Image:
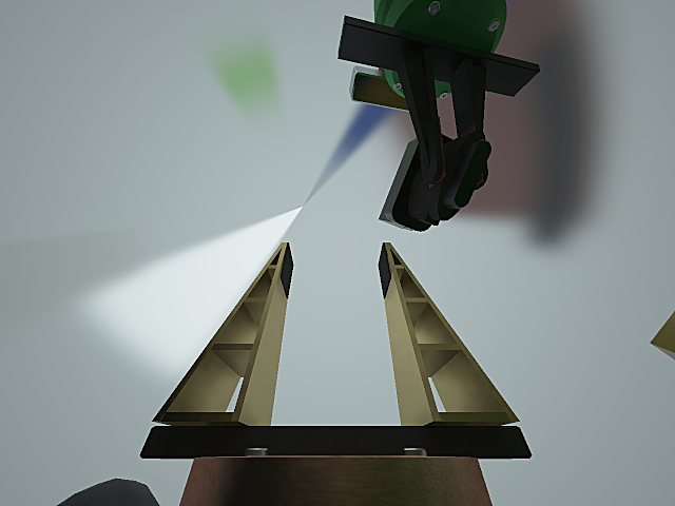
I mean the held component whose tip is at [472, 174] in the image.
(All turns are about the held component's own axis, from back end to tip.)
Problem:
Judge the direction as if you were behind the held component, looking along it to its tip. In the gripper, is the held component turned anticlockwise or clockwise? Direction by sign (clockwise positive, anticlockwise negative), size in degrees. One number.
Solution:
-15
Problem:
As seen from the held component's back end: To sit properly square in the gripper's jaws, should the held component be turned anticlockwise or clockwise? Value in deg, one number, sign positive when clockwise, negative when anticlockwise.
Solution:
15
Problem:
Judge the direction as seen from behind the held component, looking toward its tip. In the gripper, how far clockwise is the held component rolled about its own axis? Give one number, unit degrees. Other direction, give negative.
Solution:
-15
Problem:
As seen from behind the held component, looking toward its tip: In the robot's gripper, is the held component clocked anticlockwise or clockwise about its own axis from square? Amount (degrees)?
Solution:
anticlockwise, 15°
